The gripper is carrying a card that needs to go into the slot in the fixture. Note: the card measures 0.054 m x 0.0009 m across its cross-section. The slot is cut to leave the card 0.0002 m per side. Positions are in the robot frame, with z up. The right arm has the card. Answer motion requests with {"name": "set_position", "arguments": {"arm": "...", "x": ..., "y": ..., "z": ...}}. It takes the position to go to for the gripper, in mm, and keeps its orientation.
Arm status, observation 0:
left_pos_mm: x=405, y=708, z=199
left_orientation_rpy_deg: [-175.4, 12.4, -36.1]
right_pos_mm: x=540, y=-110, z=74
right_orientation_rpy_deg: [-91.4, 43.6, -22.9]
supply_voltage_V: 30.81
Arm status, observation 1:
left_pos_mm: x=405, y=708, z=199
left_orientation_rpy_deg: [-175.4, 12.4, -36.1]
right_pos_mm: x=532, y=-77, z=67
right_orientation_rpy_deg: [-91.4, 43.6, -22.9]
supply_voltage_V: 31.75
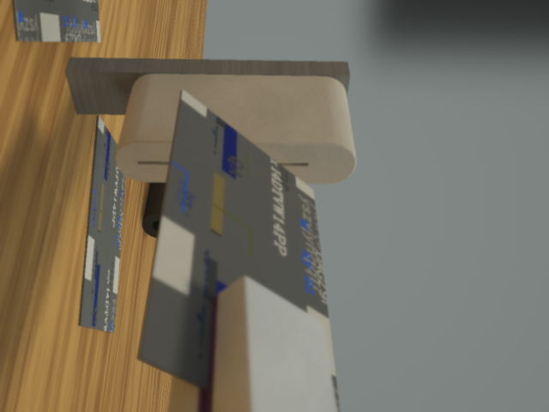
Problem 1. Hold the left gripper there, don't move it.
{"name": "set_position", "arguments": {"arm": "left", "x": 405, "y": 708, "z": 199}}
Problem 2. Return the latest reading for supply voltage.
31.75 V
